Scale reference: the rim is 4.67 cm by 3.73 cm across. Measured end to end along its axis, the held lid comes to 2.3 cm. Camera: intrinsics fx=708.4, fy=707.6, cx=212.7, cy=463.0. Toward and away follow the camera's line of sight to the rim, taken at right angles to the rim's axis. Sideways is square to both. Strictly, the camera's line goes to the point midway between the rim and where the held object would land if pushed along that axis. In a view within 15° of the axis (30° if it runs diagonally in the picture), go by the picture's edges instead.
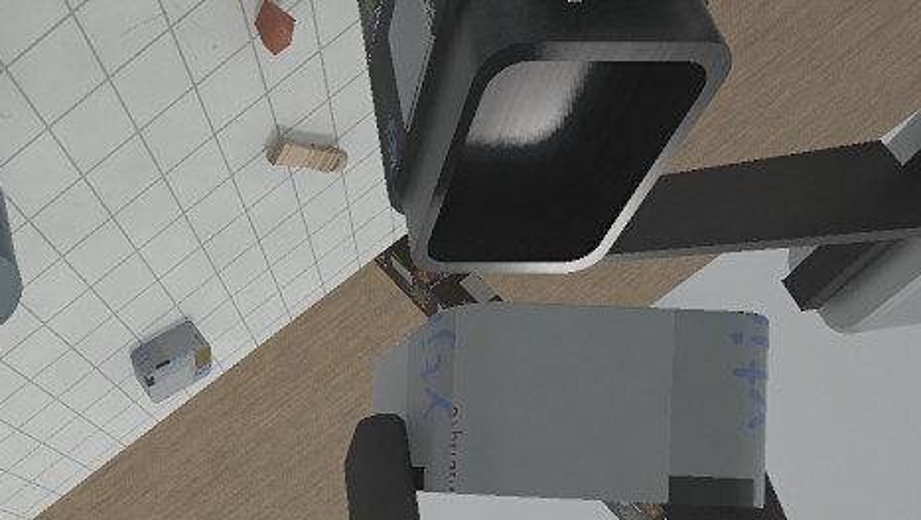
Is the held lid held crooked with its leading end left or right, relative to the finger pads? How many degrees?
Right, 3 degrees

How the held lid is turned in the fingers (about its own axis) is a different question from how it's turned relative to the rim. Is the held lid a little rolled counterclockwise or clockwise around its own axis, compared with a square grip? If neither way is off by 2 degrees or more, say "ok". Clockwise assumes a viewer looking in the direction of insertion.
ok

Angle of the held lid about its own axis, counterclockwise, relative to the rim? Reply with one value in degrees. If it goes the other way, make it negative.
0

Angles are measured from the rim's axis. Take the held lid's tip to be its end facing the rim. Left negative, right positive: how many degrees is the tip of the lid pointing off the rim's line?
15°

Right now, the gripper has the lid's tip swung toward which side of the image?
Right

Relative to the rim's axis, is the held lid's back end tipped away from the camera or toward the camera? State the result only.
Away

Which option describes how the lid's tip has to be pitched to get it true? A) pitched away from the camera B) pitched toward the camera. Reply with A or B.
A

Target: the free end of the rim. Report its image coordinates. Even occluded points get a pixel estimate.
[548, 177]

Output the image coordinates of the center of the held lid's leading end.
[533, 345]

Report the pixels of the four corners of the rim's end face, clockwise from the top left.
[486, 42], [751, 42], [592, 272], [405, 272]

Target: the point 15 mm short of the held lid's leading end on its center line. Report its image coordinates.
[529, 442]

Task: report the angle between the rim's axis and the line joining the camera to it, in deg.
46 degrees

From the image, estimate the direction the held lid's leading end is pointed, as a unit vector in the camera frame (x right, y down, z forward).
[0.05, -1.00, 0.02]

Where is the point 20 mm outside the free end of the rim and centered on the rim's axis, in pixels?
[576, 267]

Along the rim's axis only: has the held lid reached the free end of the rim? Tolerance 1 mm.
No

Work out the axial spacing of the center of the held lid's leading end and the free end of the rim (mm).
32.2 mm

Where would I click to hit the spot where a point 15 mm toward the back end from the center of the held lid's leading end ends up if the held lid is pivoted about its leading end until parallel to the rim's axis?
[554, 429]

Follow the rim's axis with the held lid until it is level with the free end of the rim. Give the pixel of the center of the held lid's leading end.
[495, 195]
